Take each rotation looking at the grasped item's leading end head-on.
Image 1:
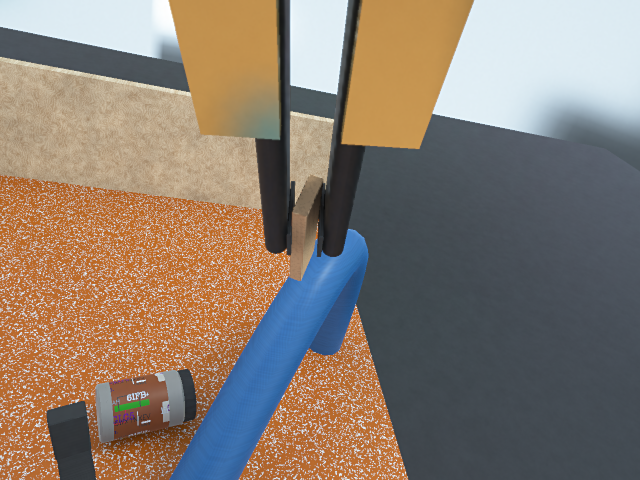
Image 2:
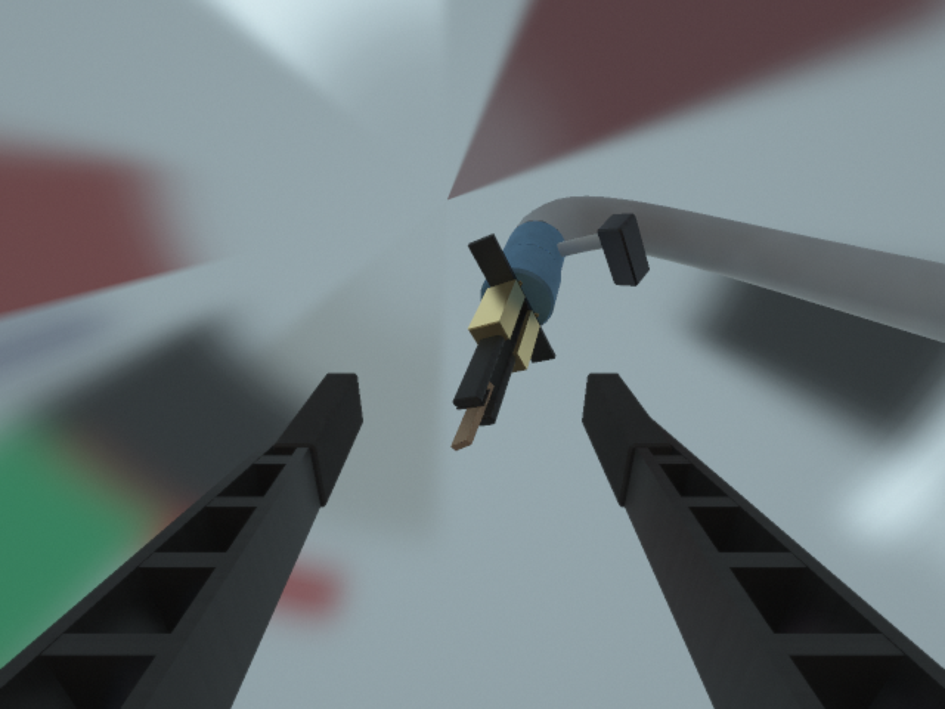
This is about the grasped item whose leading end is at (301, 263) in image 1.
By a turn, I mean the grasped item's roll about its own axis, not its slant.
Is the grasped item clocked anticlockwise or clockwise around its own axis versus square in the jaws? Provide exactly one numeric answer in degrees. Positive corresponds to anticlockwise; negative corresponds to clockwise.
18.1
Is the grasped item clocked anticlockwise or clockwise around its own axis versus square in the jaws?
Anticlockwise
